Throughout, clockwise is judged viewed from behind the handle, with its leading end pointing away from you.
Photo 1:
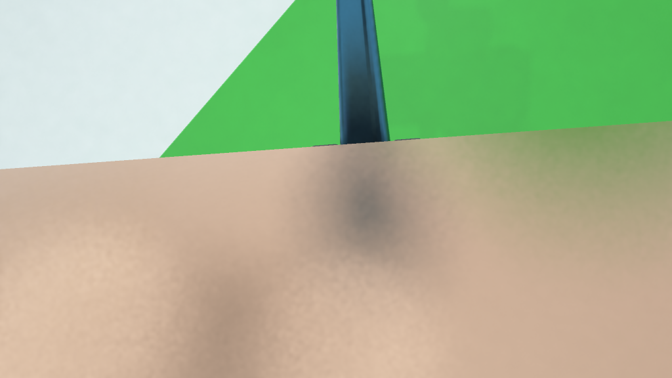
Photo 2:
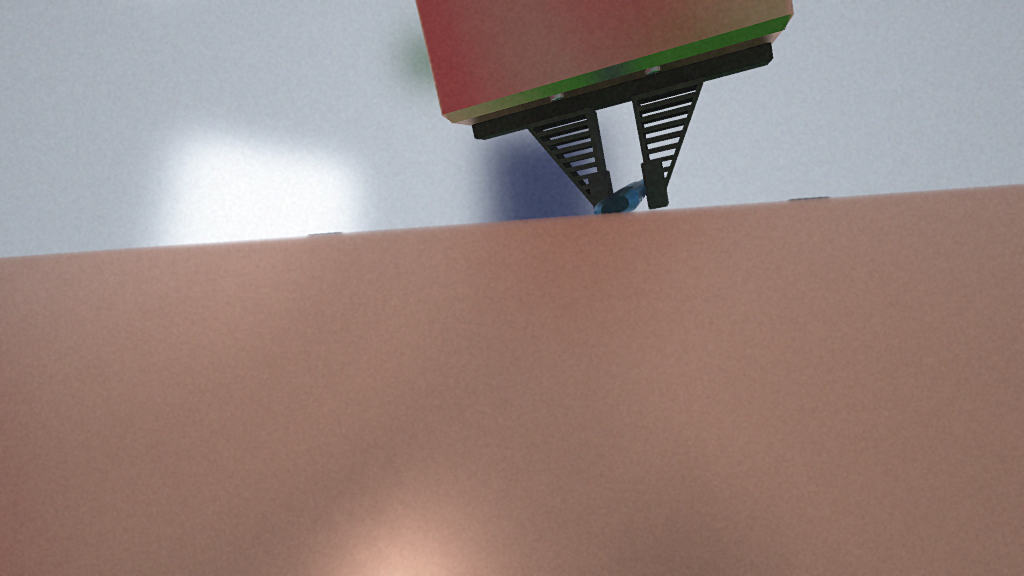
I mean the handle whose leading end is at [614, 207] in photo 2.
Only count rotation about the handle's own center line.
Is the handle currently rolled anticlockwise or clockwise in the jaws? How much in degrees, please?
Clockwise, 19 degrees

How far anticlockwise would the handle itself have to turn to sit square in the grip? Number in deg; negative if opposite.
+19
